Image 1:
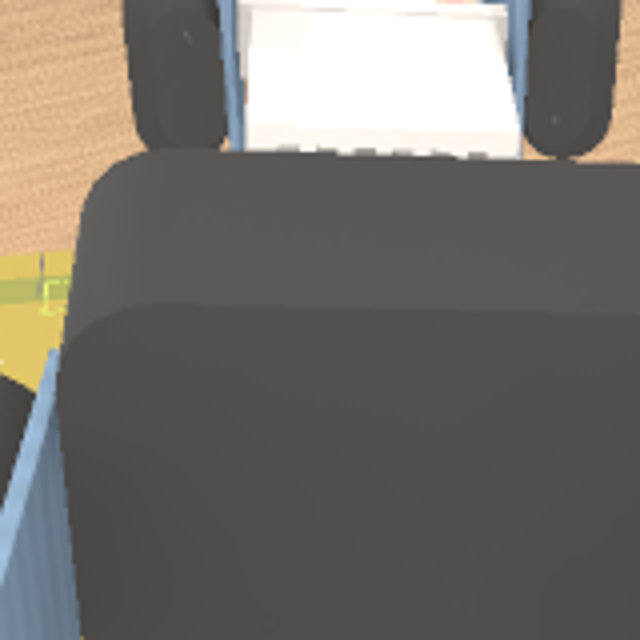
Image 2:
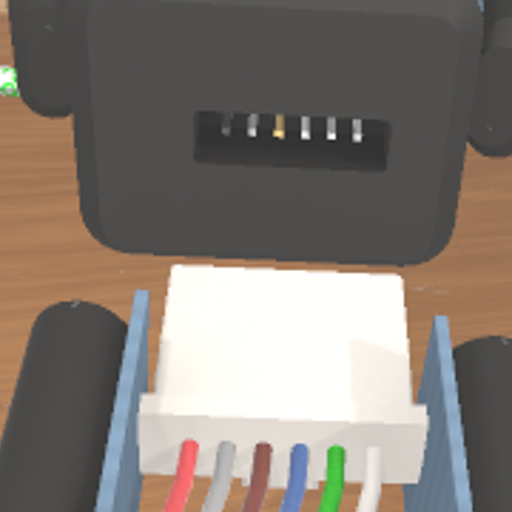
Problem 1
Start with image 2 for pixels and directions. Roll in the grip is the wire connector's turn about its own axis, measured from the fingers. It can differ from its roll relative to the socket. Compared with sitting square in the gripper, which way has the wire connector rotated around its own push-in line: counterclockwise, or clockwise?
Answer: It has rotated counterclockwise, by 3 degrees.
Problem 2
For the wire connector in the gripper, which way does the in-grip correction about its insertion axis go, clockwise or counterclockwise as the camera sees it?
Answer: clockwise
